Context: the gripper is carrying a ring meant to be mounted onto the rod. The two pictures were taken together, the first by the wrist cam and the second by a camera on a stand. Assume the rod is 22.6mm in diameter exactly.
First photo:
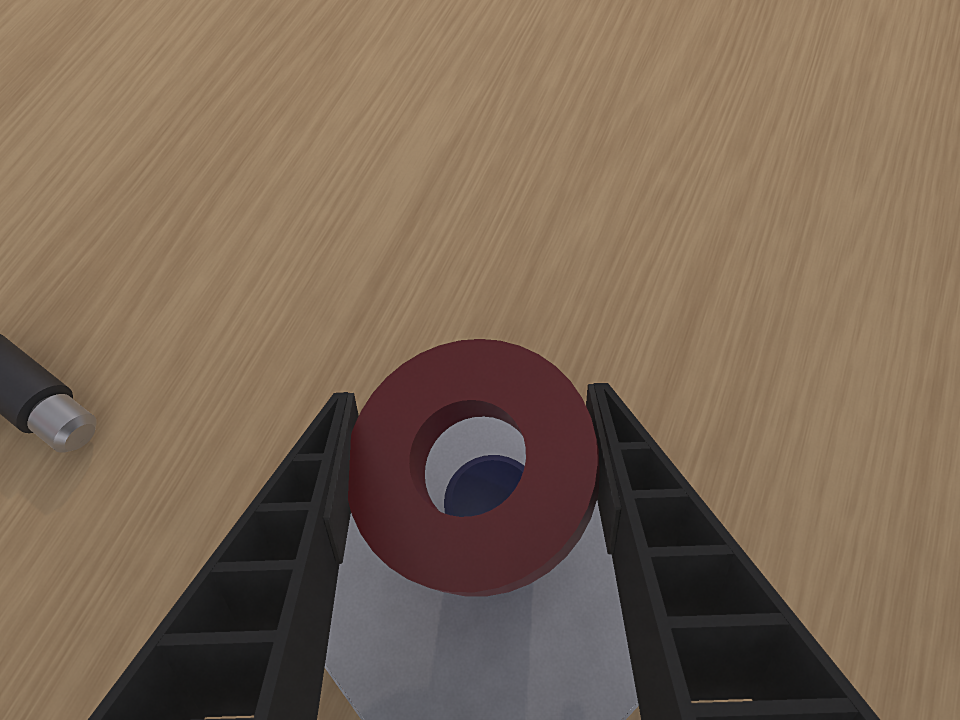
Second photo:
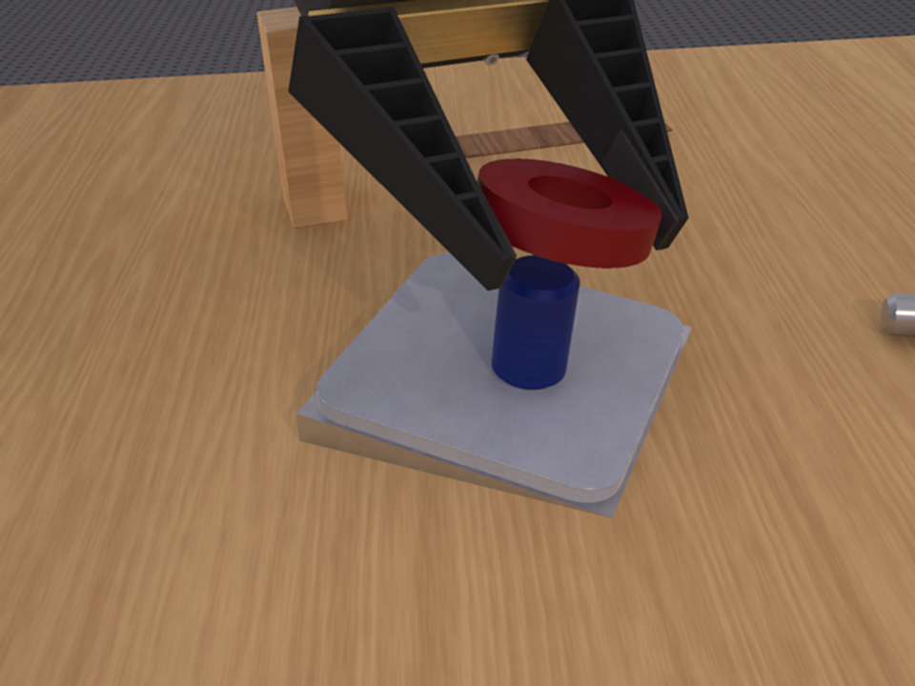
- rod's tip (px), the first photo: [493, 499]
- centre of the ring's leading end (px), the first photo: [478, 469]
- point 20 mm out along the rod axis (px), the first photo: [492, 471]
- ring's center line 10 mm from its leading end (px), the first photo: [467, 457]
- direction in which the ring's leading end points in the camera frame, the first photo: [0.21, 0.38, 0.90]
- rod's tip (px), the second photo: [540, 272]
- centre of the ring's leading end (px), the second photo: [560, 228]
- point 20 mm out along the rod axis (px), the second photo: [549, 209]
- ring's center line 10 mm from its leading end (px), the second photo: [569, 194]
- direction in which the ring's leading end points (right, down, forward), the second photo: [-0.20, 0.87, 0.45]
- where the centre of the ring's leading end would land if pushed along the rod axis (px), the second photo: [554, 274]
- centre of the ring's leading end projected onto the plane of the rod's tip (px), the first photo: [480, 490]
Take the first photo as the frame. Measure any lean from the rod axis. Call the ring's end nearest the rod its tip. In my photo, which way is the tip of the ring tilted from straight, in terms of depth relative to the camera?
Away from the camera
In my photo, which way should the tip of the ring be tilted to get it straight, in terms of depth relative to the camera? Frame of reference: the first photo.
Toward the camera
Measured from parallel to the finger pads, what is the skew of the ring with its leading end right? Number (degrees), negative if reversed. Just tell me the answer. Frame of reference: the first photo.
+11
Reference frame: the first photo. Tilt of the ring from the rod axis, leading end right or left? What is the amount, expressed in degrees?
right, 11°
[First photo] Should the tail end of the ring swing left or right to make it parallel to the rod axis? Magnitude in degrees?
right, 11°
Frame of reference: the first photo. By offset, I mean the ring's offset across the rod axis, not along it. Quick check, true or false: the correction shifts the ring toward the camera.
True
